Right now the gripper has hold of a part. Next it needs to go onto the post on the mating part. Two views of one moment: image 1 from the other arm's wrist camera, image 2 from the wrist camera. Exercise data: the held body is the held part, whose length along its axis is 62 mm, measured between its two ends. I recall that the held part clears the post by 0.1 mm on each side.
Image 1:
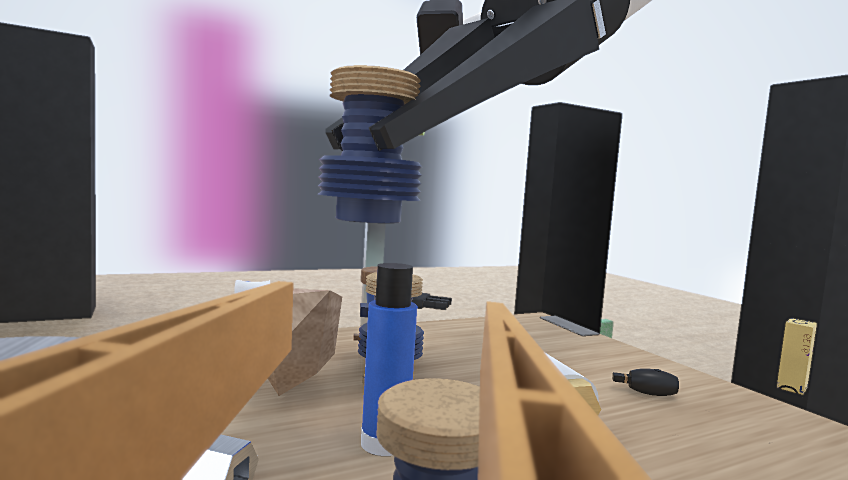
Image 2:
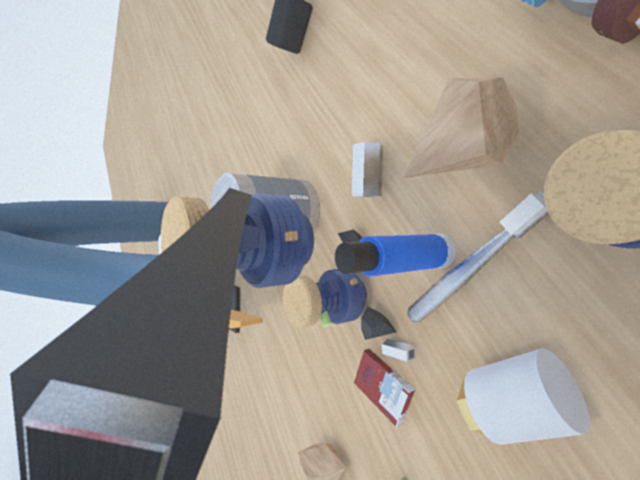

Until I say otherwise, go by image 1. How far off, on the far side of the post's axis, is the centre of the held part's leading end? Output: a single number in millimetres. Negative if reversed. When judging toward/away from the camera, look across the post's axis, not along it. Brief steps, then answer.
Image 1: leading end at [368, 220], post at [395, 265]
Image 2: leading end at [298, 239], post at [344, 258]
Let g be the gap along the axis, d the offset away from image 1's camera, and s the offset to the right in image 1
s ≈ -13.1 mm
In image 1 it looks 19.1 mm out along the axis: 0.99 g + 0.16 d = 19.1
In image 2 it looks 22.8 mm out along the axis: 0.74 g - 0.66 d - 0.12 s = 22.8
Solving: g = 20.7 mm, d = -8.9 mm
Answer: -8.9

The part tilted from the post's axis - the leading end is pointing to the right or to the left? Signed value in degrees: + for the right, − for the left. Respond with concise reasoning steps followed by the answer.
Leading end at [368, 220]
50 mm back along its center line: [374, 102]
If it were straight, that would be at [374, 102]
The difference has a component of 0.0 px to the right
At about 2.37 px/mm, that's 0.0 / 2.37 = 0.0 mm
Its rear end leans asin(0.0 / 50) = 0° that way
Answer: 0

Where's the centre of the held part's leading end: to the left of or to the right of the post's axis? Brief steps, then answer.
Leading end at [368, 220], post at [395, 265]
Gap along the axis ≈ 20.8 mm
Pushed straight on, it lands at [365, 267]
Its miss has a component of 29.3 px to the left
Scale that way ≈ 2.24 px/mm
Offset = 29.3 / 2.24 = 13.1 mm
Answer: Left
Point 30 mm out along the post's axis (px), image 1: [399, 200]
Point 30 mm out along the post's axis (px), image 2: [296, 261]
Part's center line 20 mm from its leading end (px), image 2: [263, 240]
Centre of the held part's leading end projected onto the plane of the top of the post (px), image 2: [329, 238]
